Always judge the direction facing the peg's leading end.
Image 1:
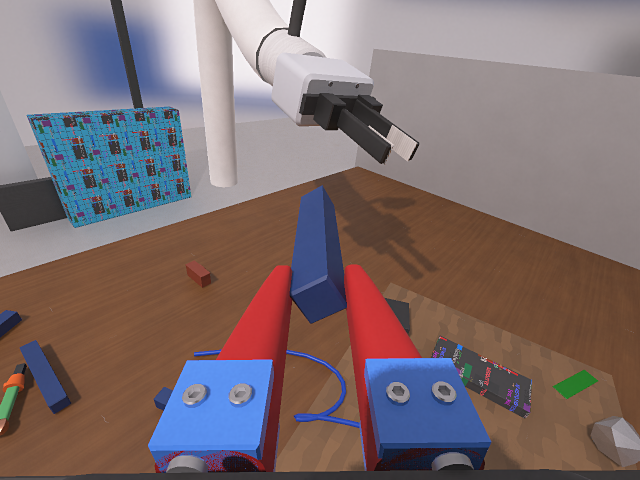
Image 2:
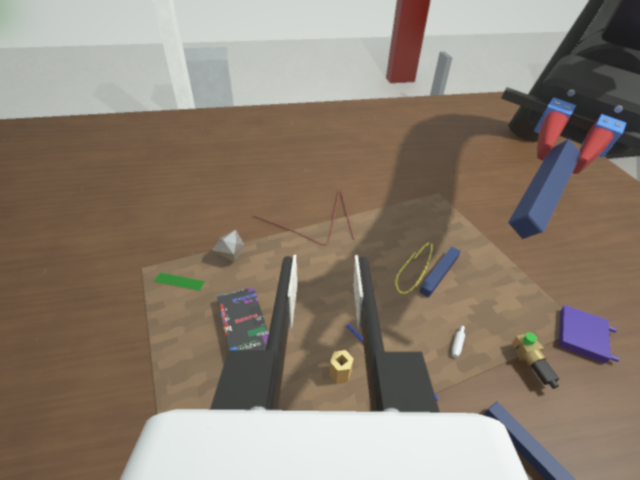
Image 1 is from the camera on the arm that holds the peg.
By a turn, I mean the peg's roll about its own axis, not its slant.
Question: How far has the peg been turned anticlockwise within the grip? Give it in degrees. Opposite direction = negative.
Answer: -29
